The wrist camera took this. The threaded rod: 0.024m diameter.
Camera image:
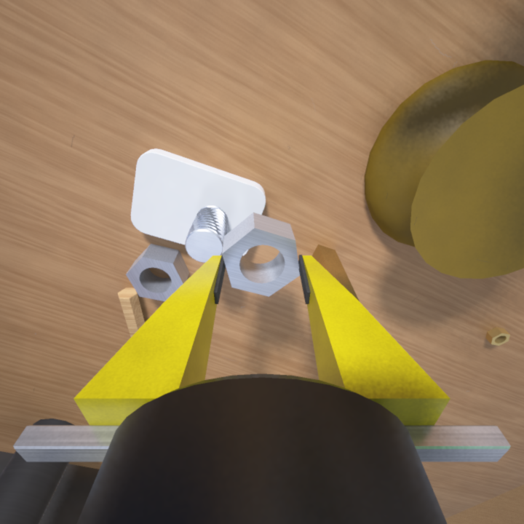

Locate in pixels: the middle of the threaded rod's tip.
(204, 247)

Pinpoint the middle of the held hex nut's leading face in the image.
(260, 246)

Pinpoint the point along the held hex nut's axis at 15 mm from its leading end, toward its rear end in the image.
(261, 259)

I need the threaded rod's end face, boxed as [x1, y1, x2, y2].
[185, 230, 222, 262]

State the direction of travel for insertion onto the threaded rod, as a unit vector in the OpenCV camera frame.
[-0.02, -0.54, 0.84]

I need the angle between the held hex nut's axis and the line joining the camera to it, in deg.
29

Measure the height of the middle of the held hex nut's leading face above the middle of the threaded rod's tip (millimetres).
2.2

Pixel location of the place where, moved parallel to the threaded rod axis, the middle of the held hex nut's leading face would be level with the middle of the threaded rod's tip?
(260, 244)

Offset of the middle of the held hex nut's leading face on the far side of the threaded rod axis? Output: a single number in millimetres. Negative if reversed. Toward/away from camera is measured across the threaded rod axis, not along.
-7.5

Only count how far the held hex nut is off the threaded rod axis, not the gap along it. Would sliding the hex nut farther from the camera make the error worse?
No

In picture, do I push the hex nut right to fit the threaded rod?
No

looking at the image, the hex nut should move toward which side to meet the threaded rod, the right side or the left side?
the left side
